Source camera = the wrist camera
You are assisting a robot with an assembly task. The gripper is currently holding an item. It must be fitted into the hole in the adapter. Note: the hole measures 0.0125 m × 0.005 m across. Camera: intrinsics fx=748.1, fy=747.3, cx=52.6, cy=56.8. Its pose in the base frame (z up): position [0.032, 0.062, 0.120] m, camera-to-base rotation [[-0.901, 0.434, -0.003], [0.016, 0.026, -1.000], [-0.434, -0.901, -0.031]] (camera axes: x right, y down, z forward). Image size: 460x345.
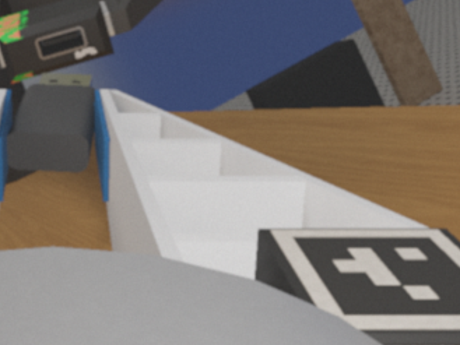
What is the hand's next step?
Tilt the item's tail end 8.0° right, pivoting on its tip. Turn it 16.4° counterclockwise, as seen from its tail end. Move the item 1.6 mm to the near side. Then slide it straight in.
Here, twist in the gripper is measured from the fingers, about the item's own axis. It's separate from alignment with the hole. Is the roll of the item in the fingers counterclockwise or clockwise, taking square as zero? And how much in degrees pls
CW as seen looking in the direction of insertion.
0.3° counterclockwise
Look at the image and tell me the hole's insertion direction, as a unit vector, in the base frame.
[-0.11, -0.97, 0.23]
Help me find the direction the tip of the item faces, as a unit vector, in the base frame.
[-0.24, -0.95, 0.20]
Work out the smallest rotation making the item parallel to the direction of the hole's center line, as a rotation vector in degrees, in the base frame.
[-1, 2, 8]
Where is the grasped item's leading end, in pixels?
(67, 82)
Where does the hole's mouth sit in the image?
(61, 43)
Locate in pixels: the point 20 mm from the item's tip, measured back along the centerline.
(58, 114)
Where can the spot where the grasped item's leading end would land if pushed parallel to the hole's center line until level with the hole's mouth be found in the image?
(63, 48)
